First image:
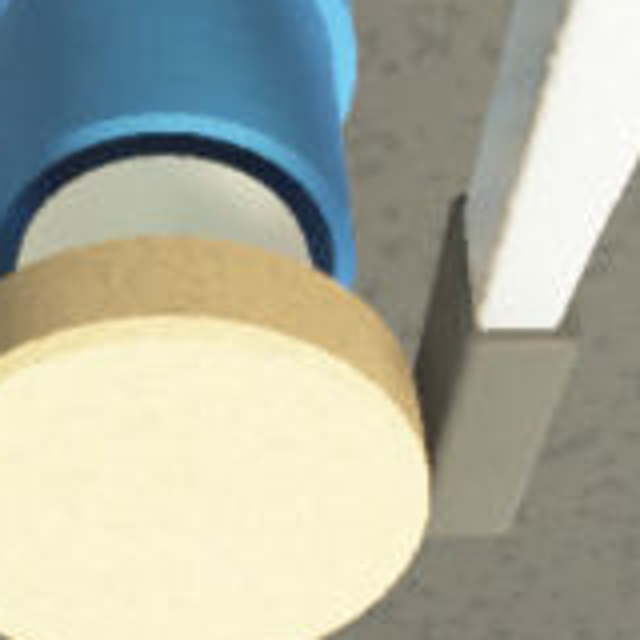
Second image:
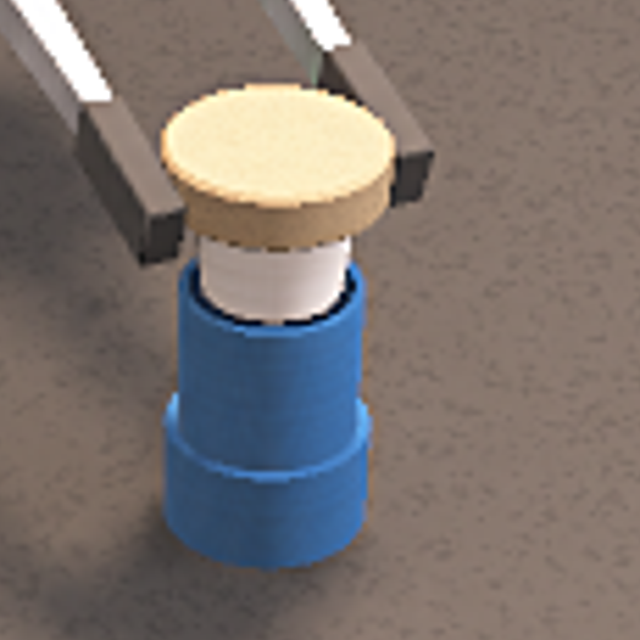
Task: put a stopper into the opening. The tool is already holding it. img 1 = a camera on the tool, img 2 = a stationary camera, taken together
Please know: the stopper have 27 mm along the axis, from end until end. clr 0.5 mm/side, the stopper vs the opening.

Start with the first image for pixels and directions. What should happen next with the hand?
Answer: It's lined up and straight, so slide it straight in.
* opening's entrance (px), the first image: (163, 273)
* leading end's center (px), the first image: (163, 274)
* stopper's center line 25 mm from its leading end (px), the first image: (165, 505)
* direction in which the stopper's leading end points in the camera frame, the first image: [0.00, -0.76, 0.65]
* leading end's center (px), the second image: (271, 283)
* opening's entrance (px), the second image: (271, 284)
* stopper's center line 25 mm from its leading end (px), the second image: (276, 148)
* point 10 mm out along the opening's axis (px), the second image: (273, 231)
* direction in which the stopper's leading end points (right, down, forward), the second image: [0.01, 0.80, 0.59]
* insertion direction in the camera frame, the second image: [0.01, 0.80, 0.59]
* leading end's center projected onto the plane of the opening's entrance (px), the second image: (271, 284)
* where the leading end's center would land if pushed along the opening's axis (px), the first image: (163, 273)
